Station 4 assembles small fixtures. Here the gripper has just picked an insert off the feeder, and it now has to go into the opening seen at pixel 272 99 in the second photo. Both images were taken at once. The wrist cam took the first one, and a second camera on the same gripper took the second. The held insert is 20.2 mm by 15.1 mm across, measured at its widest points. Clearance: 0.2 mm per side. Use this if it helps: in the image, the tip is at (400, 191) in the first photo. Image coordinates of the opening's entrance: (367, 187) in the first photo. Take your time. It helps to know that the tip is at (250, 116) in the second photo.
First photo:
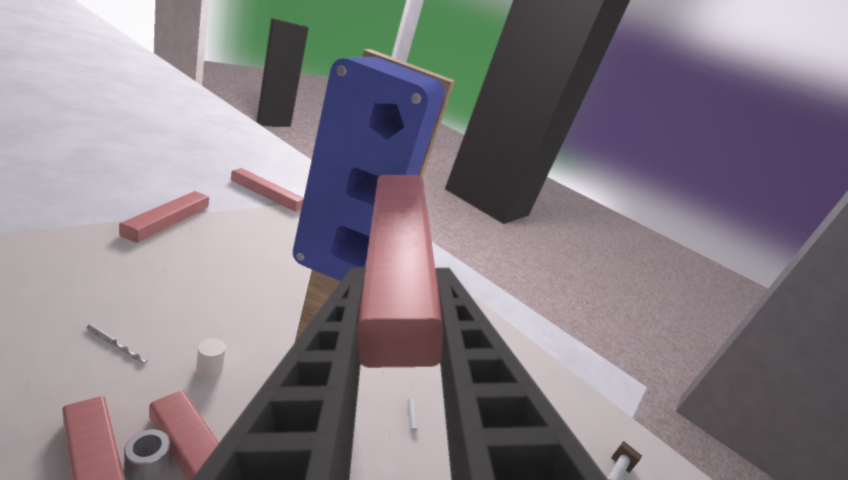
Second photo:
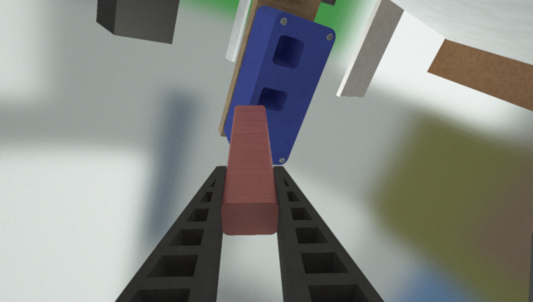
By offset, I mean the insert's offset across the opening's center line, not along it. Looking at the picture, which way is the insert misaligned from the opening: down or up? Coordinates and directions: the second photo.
Down
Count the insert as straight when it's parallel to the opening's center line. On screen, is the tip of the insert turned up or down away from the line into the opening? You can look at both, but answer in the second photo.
down
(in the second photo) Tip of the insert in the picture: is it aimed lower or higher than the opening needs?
lower
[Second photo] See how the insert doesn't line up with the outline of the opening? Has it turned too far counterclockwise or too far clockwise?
counterclockwise
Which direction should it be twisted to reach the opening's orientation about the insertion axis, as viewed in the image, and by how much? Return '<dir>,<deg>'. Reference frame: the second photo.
clockwise,16.5
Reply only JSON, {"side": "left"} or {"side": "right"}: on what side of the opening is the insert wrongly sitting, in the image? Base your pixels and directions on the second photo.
{"side": "left"}
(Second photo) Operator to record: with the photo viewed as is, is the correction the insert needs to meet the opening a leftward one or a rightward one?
Rightward
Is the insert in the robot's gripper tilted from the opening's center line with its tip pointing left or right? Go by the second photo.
right
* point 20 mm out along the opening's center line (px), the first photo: (352, 200)
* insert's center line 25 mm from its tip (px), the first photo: (400, 213)
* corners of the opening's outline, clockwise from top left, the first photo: (351, 165), (391, 181), (382, 209), (344, 194)
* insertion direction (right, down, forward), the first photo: [0.22, -0.39, 0.90]
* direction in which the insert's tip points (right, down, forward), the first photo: [-0.05, -0.46, 0.89]
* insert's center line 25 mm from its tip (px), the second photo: (250, 131)
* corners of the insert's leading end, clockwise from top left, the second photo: (234, 105), (265, 105), (264, 126), (235, 126)
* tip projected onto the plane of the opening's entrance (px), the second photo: (244, 108)
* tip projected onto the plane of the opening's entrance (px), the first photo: (408, 182)
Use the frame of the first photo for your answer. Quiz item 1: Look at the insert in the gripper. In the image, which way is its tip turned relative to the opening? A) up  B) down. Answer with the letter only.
A
